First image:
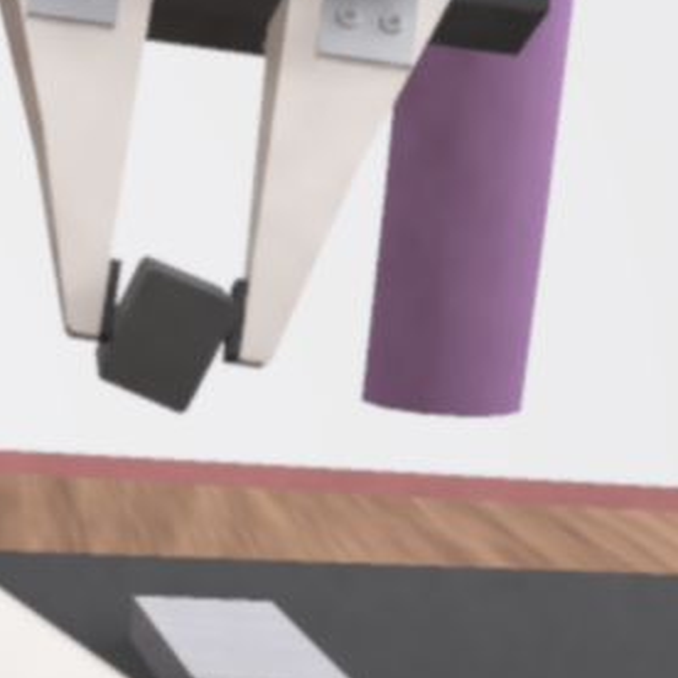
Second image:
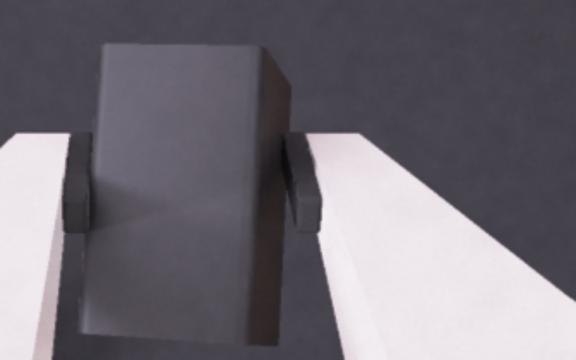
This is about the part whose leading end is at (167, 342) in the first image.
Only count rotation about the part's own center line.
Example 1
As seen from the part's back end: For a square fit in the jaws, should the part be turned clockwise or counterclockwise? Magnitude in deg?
Clockwise, 13.9°
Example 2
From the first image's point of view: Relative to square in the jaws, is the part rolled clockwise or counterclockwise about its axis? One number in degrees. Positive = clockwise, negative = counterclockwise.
+13.9
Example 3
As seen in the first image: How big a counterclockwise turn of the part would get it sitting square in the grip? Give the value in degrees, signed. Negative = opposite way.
+13.9
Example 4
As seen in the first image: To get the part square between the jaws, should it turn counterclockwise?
Yes
